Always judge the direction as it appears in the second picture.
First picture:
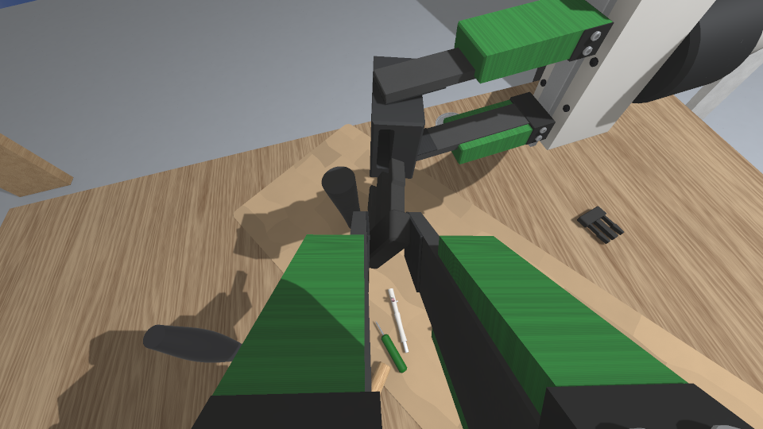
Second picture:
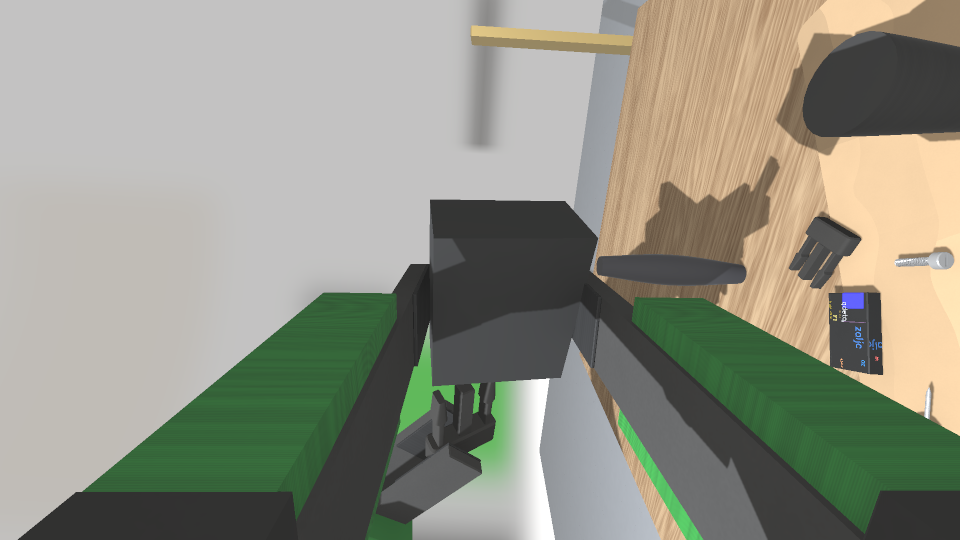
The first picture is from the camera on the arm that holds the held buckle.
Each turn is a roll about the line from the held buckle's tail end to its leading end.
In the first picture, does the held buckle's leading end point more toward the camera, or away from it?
away
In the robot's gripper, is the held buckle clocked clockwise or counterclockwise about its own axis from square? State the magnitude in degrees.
22° counterclockwise
